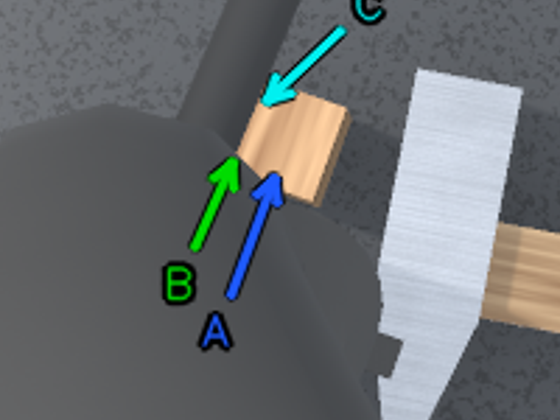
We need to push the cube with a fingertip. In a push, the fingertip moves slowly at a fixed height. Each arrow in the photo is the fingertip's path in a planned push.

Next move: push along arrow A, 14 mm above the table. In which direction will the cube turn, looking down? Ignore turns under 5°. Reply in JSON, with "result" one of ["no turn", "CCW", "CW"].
{"result": "no turn"}

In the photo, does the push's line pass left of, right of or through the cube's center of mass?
Through it

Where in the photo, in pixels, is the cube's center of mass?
(287, 142)

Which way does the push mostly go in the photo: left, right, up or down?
up

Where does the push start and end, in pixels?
From (231, 295) to (274, 178)
